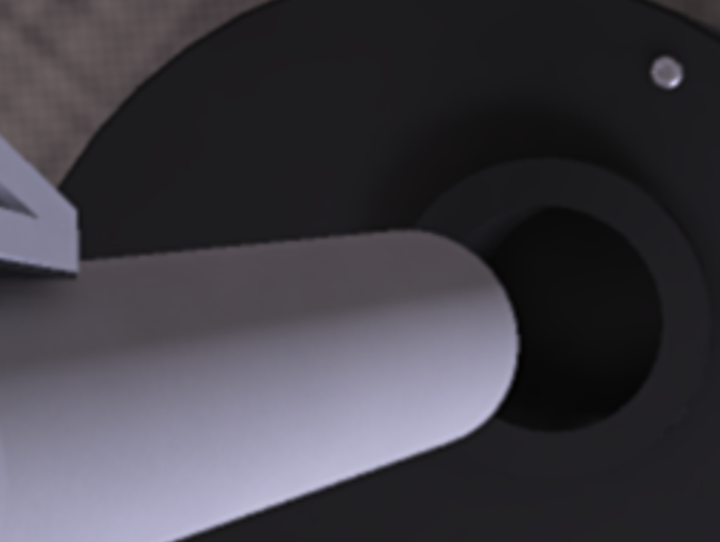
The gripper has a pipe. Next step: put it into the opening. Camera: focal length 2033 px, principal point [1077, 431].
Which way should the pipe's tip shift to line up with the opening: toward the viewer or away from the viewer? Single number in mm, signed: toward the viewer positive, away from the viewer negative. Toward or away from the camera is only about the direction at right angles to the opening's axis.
10
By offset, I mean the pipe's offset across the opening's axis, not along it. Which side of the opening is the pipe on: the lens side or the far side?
the far side
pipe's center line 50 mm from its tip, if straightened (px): [250, 385]
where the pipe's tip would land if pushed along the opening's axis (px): [474, 321]
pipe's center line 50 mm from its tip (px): [197, 387]
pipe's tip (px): [412, 339]
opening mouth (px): [549, 319]
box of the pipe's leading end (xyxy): [308, 230, 517, 445]
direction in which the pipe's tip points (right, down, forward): [0.09, -0.14, 0.99]
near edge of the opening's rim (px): [657, 287]
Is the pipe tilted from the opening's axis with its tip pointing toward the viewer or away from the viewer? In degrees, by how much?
toward, 6°
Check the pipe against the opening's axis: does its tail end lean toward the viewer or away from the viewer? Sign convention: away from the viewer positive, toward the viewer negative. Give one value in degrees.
6
